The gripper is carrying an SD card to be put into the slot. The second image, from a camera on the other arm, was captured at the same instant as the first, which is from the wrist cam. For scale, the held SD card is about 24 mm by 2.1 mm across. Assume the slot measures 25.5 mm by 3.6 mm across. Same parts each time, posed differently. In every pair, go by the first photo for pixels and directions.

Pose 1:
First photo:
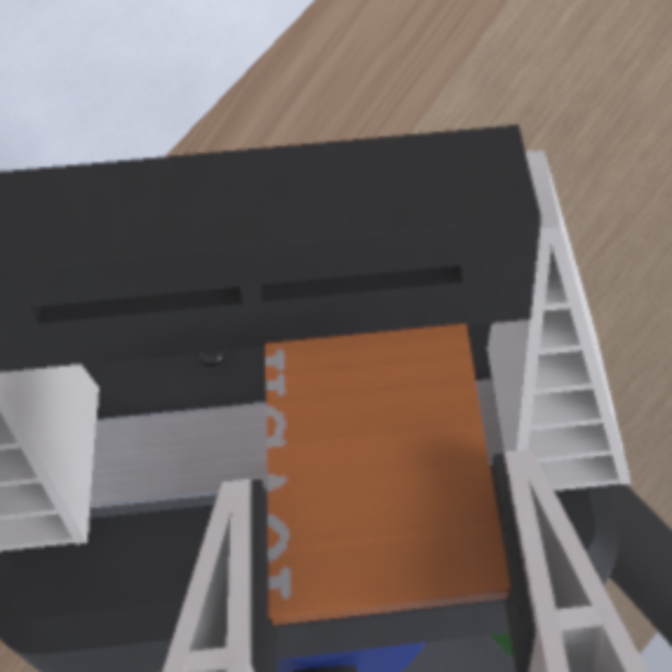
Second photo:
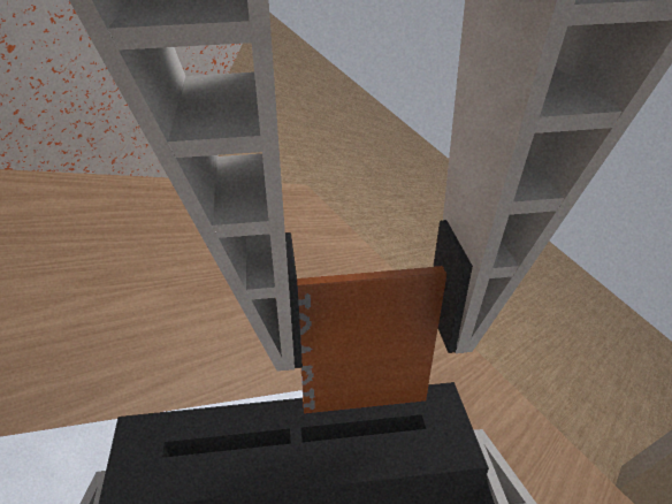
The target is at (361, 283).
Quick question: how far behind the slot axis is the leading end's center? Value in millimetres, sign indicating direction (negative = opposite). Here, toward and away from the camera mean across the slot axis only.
0.0

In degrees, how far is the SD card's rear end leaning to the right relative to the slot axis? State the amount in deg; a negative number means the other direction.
0
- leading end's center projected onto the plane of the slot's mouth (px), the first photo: (361, 283)

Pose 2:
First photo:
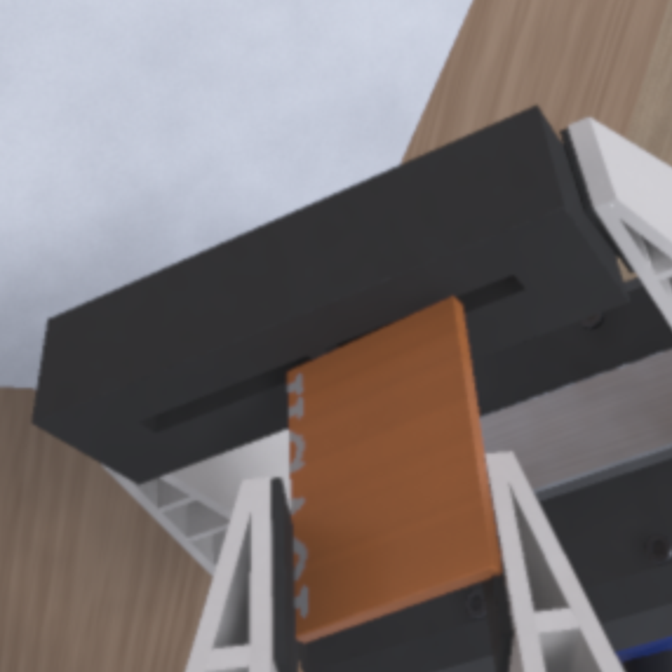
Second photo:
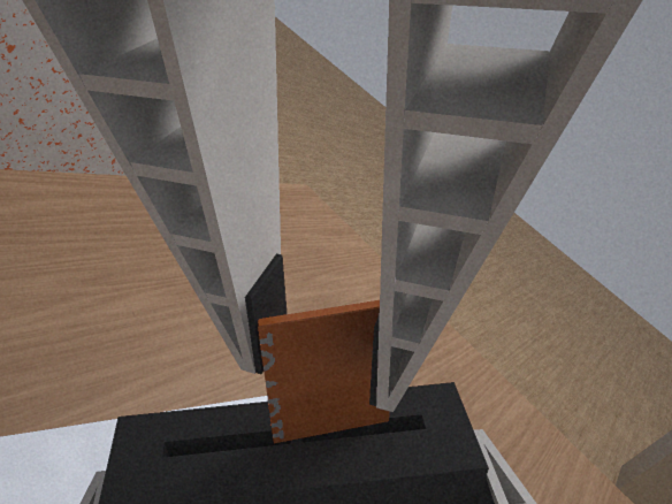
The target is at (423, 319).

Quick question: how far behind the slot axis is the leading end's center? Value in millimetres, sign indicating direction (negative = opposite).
2.2

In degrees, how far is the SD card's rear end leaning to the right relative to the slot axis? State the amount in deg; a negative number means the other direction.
-1
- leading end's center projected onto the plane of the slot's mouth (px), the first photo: (372, 336)

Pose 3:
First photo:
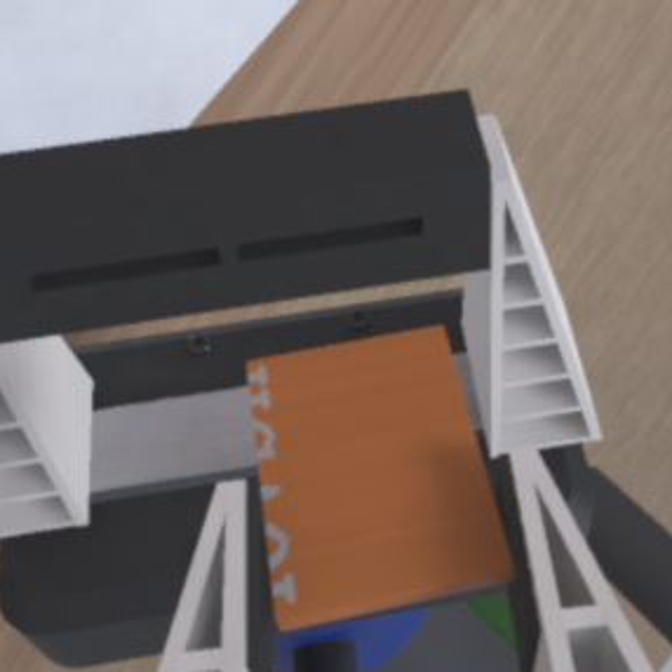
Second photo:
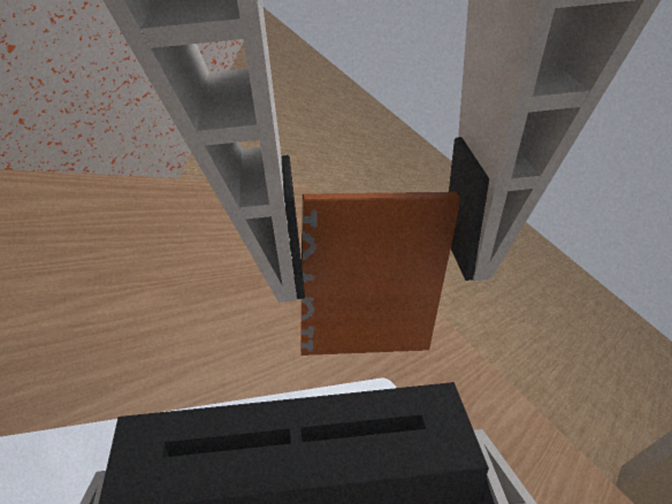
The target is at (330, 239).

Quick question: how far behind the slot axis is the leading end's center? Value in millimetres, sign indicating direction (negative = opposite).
-3.0

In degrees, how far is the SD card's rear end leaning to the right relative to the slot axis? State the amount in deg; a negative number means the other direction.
3
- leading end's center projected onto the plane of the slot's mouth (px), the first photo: (330, 224)

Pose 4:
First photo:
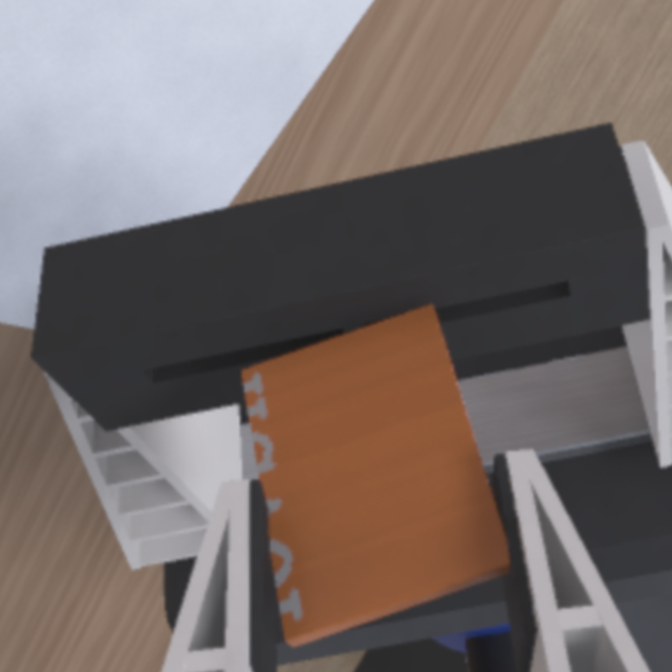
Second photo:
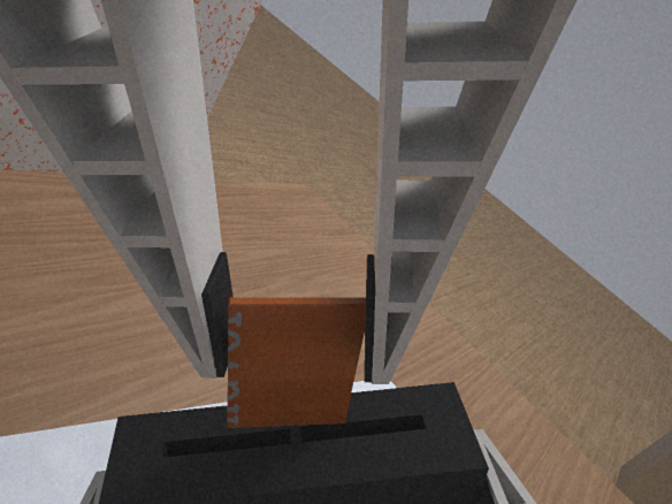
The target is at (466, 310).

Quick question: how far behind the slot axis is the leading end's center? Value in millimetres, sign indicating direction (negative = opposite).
0.0

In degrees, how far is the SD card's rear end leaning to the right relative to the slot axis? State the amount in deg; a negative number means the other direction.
7
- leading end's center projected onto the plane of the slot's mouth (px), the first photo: (337, 327)

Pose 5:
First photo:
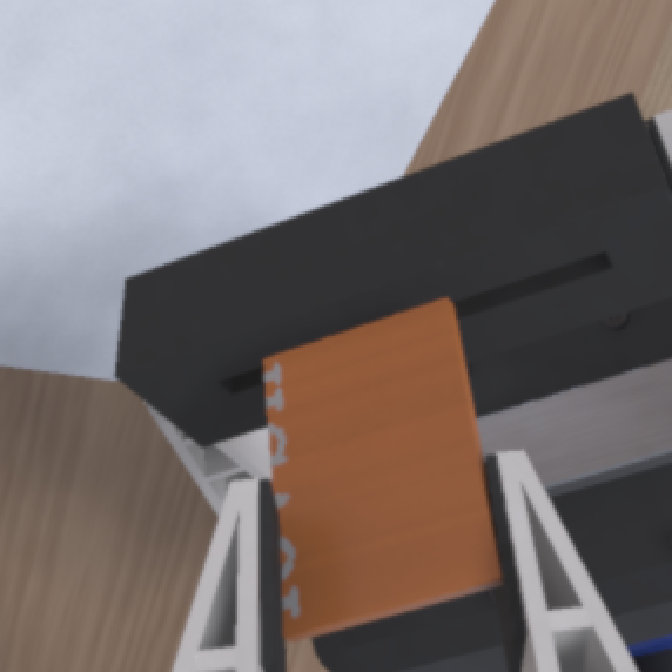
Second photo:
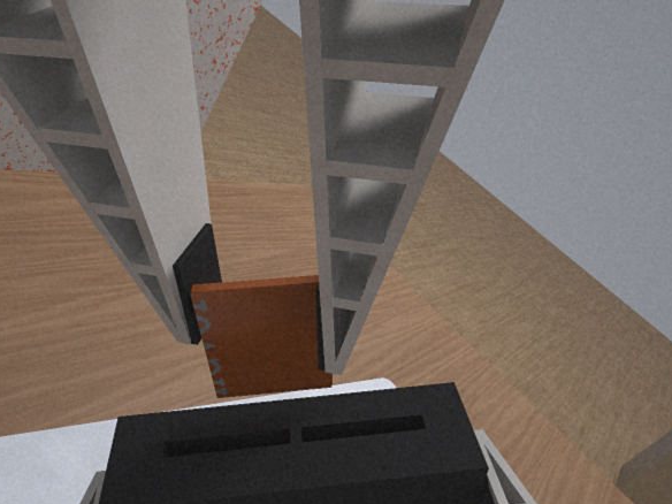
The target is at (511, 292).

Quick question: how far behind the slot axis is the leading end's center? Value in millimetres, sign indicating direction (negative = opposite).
-2.9

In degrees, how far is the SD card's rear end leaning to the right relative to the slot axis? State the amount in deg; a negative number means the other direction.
2
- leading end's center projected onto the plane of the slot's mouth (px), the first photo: (354, 299)
